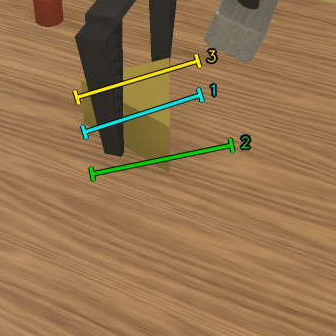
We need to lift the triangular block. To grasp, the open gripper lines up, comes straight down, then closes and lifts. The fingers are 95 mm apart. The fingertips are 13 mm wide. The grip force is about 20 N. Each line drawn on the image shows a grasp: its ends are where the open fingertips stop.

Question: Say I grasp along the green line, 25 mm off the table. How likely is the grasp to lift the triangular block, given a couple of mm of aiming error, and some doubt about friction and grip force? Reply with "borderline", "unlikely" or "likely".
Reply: unlikely
